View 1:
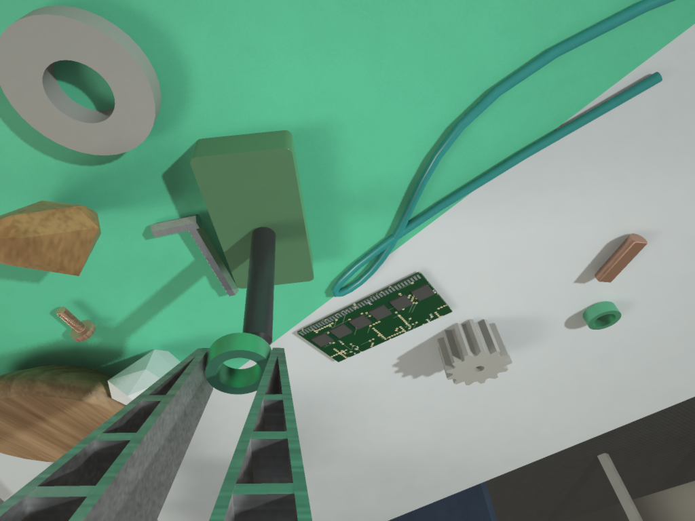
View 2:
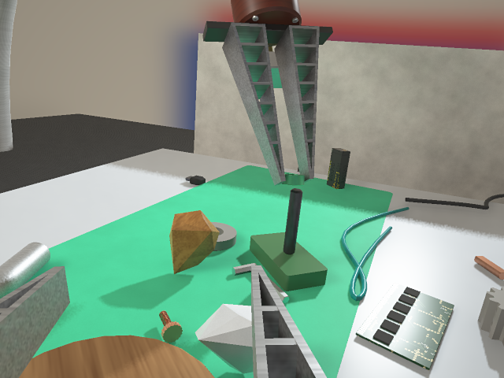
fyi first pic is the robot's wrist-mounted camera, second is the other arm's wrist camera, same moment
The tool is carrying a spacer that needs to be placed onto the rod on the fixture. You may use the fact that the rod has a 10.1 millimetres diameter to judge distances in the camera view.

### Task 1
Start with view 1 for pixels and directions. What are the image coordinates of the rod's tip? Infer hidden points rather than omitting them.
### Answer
(256, 344)
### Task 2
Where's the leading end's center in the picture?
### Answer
(240, 354)
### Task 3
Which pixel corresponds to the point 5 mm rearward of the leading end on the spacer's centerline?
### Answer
(239, 366)
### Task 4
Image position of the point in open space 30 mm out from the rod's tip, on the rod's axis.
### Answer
(251, 433)
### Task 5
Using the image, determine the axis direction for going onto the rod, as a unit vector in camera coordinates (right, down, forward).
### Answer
[-0.10, -0.71, 0.70]
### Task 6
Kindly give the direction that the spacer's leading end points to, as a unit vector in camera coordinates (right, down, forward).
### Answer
[-0.15, -0.56, 0.82]
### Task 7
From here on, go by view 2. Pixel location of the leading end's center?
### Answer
(291, 184)
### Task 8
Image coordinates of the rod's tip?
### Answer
(296, 189)
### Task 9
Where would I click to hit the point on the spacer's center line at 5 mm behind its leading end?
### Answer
(291, 177)
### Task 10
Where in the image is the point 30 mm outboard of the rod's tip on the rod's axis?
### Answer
(301, 153)
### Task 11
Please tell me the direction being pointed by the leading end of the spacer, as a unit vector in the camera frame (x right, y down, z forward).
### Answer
[-0.07, 0.99, 0.10]
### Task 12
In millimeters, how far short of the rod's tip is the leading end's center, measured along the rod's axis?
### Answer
4.3 mm
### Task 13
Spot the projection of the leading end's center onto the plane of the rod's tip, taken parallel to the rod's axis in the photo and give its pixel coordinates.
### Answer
(290, 189)
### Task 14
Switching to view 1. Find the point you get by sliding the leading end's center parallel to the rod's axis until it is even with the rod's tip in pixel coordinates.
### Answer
(241, 343)
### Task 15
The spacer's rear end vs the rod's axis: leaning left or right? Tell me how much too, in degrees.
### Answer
right, 0.8°
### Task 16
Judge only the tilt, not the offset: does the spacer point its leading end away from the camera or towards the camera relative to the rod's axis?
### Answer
away
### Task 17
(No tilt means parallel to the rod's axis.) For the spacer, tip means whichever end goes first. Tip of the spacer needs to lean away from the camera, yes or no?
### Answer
No
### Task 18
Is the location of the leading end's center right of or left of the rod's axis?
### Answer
left
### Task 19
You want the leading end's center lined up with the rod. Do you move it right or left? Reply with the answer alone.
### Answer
right
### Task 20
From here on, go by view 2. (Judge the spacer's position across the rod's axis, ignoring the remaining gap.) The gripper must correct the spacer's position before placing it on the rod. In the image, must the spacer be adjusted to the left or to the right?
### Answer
To the right
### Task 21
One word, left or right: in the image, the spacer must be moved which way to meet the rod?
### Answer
right
